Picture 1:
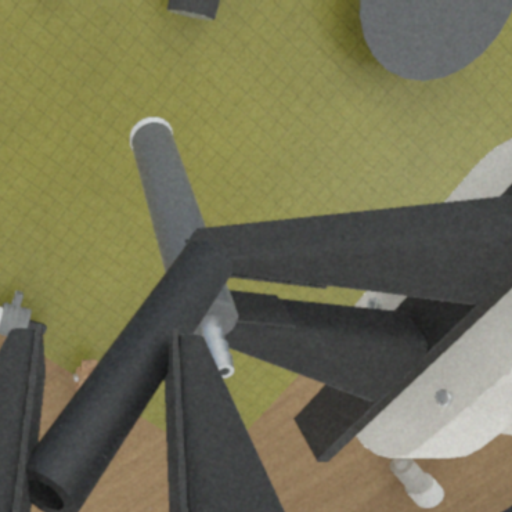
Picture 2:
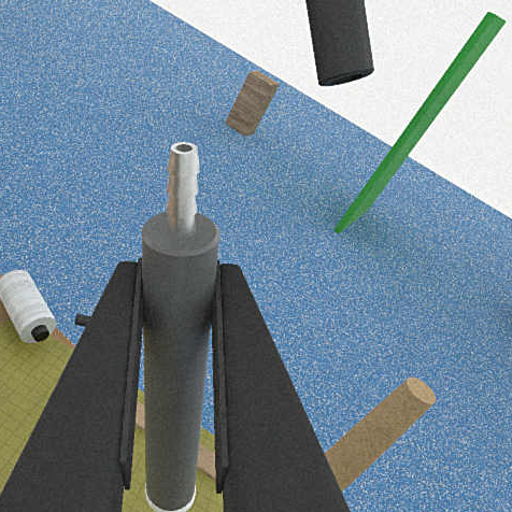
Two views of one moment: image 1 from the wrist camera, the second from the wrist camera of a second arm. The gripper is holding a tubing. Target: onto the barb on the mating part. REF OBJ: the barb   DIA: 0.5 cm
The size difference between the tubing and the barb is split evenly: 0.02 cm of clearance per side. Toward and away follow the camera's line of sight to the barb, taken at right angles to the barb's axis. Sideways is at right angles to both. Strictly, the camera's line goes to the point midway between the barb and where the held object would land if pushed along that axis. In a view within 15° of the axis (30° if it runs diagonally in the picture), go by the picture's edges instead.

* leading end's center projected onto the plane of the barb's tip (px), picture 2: (340, 102)

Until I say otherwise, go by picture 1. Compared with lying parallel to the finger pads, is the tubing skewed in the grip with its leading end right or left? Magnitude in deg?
right, 27°
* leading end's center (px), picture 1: (207, 261)
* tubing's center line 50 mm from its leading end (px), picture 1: (49, 488)
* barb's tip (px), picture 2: (184, 148)
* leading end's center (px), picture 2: (346, 79)

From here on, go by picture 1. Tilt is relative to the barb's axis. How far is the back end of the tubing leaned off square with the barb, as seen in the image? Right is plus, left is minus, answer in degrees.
-32°

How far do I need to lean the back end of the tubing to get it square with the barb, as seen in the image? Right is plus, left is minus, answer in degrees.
32°
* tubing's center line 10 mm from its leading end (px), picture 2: (337, 18)

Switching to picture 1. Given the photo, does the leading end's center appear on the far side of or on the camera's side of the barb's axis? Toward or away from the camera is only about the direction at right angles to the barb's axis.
camera's side

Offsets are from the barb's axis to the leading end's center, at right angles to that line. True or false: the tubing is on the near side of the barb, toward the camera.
True
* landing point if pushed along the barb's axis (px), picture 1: (202, 247)
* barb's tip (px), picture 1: (224, 371)
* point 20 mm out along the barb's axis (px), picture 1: (249, 452)

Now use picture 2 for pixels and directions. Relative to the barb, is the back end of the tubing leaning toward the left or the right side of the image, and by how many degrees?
Toward the left side, 18 degrees

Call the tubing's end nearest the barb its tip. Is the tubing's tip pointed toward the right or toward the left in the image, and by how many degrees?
Toward the right, 18°
